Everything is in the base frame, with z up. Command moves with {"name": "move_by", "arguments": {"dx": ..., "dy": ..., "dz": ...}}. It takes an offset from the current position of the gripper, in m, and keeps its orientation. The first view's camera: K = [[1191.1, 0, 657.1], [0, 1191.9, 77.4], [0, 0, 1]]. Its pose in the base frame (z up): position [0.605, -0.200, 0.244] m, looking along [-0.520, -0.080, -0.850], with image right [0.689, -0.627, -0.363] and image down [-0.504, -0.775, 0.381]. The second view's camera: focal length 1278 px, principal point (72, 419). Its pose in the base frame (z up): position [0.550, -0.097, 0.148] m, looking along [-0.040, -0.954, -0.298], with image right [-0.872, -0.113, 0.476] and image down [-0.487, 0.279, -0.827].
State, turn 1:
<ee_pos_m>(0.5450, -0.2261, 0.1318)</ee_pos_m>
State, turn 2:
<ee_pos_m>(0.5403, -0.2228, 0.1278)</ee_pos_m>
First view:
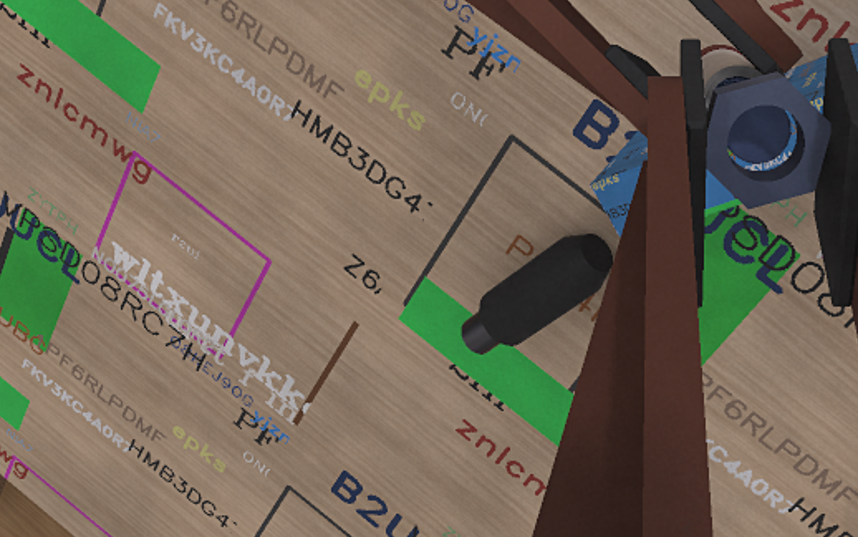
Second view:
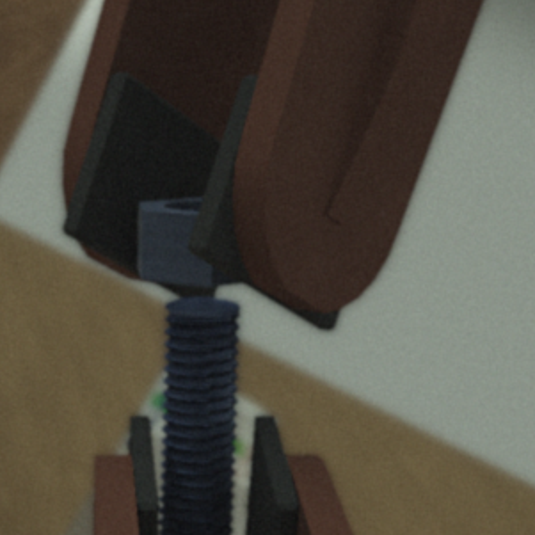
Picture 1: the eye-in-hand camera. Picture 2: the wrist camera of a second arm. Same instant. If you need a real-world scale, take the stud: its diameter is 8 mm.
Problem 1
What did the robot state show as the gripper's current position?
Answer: (0.5403, -0.2228, 0.1278)
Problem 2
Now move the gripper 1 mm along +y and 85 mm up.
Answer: {"name": "move_by", "arguments": {"dx": 0.0000, "dy": 0.0010, "dz": 0.0850}}
